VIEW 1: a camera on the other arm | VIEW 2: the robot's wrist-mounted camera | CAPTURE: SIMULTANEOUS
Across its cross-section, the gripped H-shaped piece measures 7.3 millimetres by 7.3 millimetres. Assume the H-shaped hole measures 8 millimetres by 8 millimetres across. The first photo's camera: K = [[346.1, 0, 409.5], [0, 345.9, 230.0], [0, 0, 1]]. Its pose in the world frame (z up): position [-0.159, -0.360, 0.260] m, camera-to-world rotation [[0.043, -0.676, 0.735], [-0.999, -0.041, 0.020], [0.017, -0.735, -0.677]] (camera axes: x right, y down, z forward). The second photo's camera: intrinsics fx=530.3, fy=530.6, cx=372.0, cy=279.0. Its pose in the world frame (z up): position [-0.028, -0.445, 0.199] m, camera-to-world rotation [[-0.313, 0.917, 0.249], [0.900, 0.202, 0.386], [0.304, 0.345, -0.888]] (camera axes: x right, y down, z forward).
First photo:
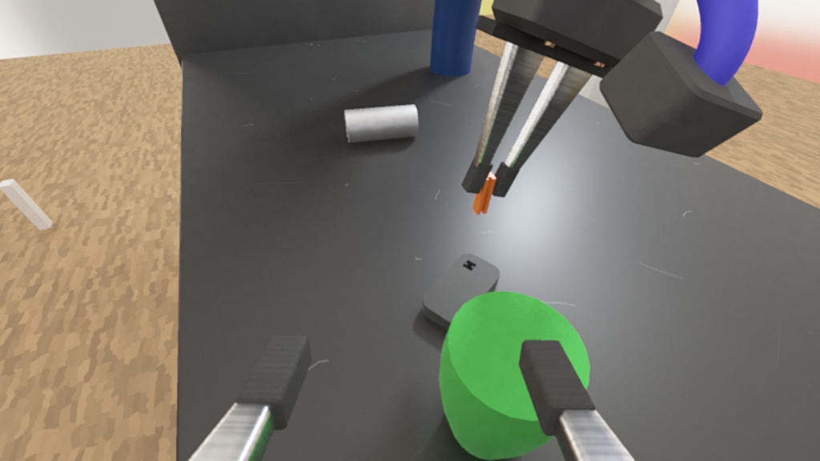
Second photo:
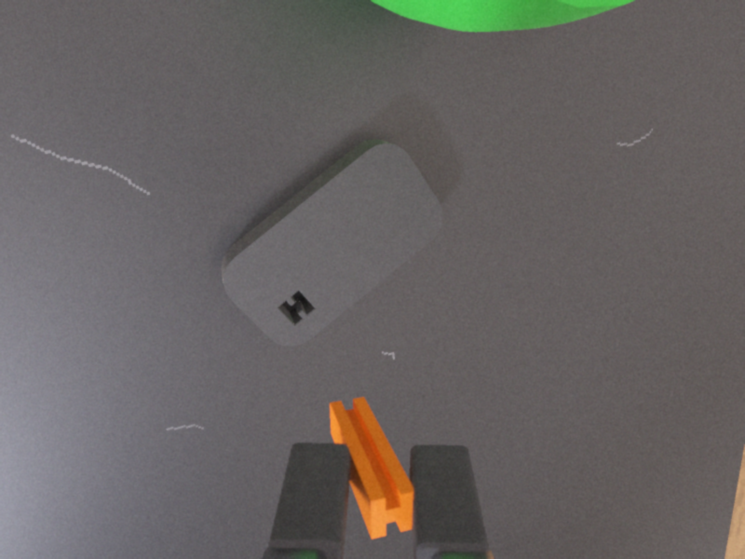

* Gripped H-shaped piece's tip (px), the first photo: (479, 210)
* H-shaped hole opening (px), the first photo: (469, 265)
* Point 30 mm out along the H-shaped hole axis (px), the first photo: (475, 238)
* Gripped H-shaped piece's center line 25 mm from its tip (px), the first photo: (486, 181)
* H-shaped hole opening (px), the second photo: (296, 308)
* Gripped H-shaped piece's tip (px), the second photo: (347, 415)
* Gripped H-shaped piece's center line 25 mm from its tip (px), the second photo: (384, 496)
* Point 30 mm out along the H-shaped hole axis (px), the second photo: (318, 355)
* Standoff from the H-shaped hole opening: 0.0556 m
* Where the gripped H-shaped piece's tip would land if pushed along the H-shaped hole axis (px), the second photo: (298, 308)
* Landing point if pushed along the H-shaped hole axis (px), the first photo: (468, 265)

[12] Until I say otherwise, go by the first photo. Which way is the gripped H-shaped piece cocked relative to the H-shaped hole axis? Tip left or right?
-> Left

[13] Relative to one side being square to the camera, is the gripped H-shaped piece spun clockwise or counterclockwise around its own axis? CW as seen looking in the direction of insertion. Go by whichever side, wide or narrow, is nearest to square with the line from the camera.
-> Counterclockwise

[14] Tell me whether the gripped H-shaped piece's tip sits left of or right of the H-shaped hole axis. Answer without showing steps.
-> Left

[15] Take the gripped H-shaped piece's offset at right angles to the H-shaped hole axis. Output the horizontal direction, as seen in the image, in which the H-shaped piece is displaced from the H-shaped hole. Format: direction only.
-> left

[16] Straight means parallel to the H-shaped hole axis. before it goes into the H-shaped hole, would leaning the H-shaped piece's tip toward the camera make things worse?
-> no

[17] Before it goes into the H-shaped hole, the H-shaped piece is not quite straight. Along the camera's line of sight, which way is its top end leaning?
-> Toward the camera

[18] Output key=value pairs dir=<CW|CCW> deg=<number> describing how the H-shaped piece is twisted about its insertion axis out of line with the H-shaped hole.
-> dir=CW deg=35

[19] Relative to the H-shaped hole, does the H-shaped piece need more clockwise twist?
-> No.

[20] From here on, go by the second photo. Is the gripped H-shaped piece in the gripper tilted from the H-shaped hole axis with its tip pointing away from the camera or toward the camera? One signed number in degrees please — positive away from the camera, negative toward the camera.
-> 3

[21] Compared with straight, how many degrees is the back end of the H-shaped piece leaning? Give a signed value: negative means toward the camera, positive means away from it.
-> -3°
